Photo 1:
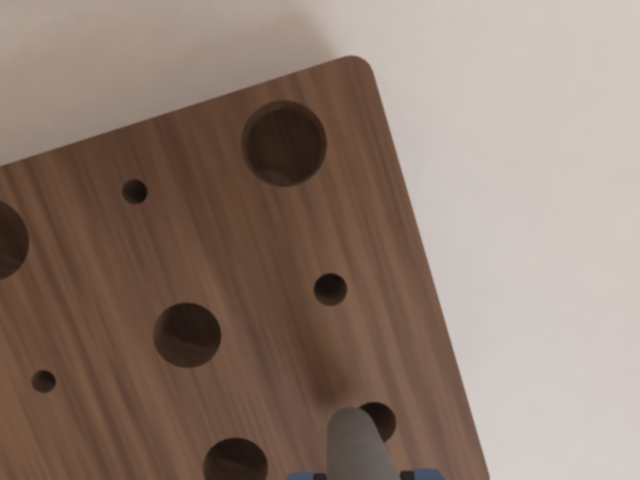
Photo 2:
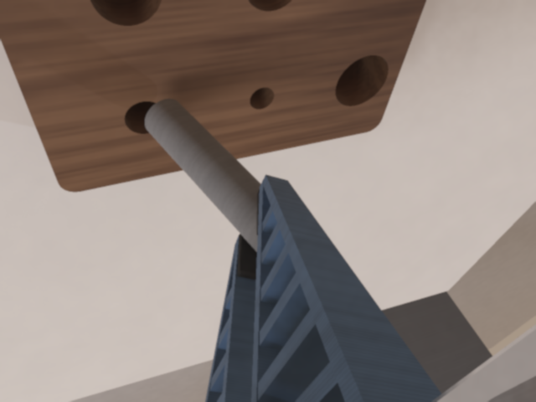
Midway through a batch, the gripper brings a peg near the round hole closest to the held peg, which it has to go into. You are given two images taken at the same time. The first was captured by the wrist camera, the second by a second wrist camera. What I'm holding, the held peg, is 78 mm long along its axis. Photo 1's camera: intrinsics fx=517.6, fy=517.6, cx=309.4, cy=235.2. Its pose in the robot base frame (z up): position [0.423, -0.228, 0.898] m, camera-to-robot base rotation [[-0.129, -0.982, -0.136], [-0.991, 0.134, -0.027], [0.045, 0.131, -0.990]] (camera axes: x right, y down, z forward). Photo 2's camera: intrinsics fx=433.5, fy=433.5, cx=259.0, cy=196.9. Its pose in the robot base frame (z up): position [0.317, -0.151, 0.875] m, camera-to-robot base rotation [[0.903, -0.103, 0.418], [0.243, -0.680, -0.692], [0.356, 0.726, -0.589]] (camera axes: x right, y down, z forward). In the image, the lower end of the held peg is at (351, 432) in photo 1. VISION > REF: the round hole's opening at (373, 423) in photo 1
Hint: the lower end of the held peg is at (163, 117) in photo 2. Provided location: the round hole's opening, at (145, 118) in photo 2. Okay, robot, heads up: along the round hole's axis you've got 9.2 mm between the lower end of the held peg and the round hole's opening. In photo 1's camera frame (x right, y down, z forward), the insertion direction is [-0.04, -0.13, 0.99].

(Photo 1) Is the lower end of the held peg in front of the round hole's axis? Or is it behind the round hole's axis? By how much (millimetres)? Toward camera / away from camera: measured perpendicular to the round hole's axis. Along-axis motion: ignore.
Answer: 5 mm in front
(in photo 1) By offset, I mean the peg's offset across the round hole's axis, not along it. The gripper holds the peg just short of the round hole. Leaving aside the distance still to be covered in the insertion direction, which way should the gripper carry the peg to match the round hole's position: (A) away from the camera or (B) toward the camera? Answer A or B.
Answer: A
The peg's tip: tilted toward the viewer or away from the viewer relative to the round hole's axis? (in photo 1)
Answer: Away
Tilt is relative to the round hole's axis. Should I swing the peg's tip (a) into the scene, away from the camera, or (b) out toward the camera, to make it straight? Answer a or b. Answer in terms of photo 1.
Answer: b
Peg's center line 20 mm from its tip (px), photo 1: (354, 449)
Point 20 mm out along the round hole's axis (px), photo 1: (386, 462)
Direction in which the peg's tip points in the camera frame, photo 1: [0.03, 0.17, 0.98]
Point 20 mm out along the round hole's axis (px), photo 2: (158, 157)
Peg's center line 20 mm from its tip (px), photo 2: (198, 154)
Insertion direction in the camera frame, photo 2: [-0.36, -0.73, 0.59]
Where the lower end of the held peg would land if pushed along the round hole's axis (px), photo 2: (157, 99)
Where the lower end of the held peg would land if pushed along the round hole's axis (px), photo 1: (347, 416)
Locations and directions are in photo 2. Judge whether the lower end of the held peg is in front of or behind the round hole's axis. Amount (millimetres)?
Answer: 6 mm in front
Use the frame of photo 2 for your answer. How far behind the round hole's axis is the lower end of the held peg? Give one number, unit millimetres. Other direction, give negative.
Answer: -6
